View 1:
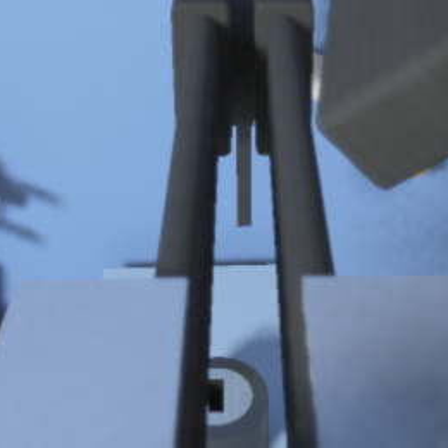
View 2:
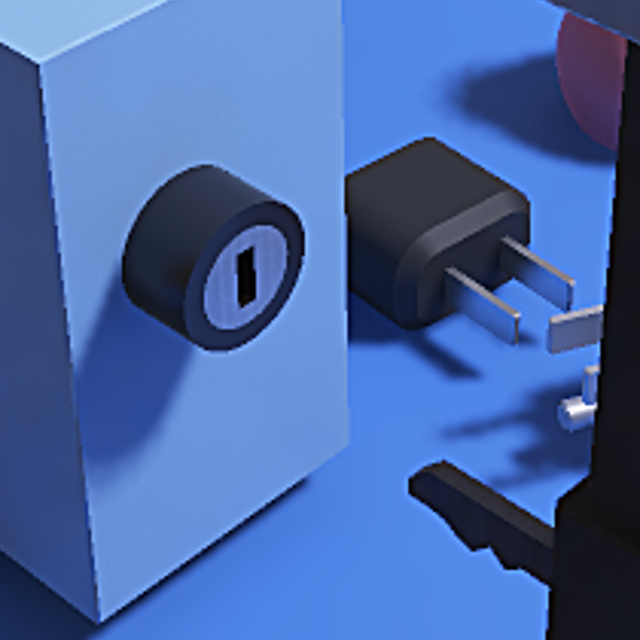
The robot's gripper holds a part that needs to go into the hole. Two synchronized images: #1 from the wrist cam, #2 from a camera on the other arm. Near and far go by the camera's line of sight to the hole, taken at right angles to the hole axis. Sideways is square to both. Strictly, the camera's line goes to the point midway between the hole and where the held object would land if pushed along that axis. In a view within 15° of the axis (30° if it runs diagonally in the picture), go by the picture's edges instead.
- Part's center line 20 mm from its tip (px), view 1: (243, 132)
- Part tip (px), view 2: (416, 480)
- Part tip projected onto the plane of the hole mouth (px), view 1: (245, 363)
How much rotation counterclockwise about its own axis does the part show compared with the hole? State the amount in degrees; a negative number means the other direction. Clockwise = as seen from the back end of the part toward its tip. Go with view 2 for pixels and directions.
-1
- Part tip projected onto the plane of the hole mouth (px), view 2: (213, 350)
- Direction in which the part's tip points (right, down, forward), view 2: [-0.75, -0.38, 0.54]
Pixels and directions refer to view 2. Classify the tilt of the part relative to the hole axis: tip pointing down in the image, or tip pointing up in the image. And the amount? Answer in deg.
0°
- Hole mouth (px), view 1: (216, 395)
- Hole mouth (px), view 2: (246, 277)
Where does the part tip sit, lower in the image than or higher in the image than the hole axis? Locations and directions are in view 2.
Lower
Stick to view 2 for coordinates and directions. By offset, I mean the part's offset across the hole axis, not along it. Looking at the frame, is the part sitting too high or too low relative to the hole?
Too low
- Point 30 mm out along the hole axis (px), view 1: (213, 270)
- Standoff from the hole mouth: 34.5 mm
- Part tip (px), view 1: (244, 223)
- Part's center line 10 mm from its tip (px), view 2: (480, 521)
